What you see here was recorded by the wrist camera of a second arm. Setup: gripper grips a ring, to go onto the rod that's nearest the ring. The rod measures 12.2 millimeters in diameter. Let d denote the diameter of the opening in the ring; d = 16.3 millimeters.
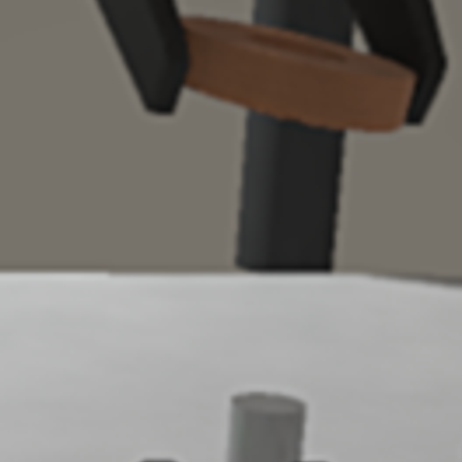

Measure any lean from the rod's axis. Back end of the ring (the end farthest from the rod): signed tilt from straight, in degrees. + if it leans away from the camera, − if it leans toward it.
-3°

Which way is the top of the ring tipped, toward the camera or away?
toward

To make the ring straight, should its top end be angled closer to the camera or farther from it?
It should be angled farther from the camera.

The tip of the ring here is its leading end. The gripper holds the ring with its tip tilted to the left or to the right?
The tip is tilted to the left.

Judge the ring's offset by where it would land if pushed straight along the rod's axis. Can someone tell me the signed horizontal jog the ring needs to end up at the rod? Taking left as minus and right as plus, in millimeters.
+2 mm
